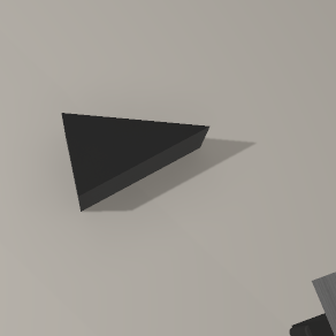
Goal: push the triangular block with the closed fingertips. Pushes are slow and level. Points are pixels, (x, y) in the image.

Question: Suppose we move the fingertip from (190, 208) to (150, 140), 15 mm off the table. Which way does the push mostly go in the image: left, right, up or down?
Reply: up

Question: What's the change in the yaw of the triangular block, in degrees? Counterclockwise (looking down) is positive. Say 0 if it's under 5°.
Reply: 43
